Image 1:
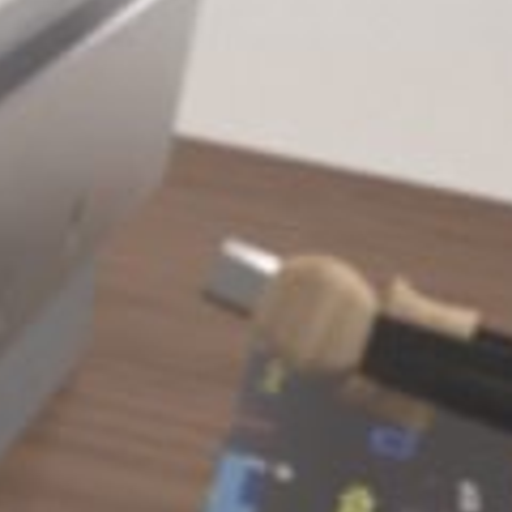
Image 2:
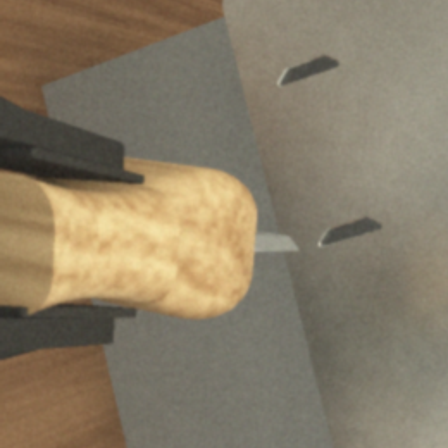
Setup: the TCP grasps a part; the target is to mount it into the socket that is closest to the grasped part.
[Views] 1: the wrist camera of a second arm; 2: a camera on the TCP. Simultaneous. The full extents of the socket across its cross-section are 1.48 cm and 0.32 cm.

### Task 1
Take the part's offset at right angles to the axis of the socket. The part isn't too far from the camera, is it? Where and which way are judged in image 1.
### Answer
Yes, it is.
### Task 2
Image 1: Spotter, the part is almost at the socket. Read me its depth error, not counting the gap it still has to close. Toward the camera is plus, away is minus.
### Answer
-5.0 mm
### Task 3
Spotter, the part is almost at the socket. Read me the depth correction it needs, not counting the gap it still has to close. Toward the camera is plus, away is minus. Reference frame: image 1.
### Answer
+5.0 mm
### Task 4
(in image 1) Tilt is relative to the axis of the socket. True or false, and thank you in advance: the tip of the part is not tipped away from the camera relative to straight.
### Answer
True
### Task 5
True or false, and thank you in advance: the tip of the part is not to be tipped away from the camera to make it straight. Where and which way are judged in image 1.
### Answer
False
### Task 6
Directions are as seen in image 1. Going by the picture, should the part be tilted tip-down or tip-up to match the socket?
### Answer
tip-down
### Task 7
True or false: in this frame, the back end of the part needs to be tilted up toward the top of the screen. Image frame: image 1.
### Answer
True
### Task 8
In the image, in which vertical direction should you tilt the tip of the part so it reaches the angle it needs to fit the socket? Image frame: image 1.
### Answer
Down
